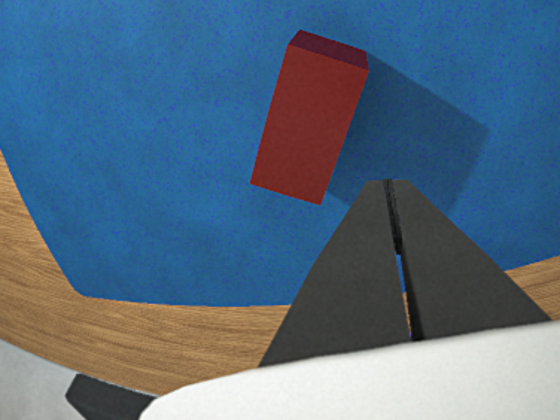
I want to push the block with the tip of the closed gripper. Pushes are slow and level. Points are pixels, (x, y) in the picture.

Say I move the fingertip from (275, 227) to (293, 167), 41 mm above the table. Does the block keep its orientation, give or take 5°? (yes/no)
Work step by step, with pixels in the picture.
In the picture, it goes mostly up.
The center of mass is at (309, 115). Projected to the push's height, it's at (305, 127).
The push's line passes through the center of mass.
Pushing up, through the center of mass, slides it with almost no turn.
Answer: yes
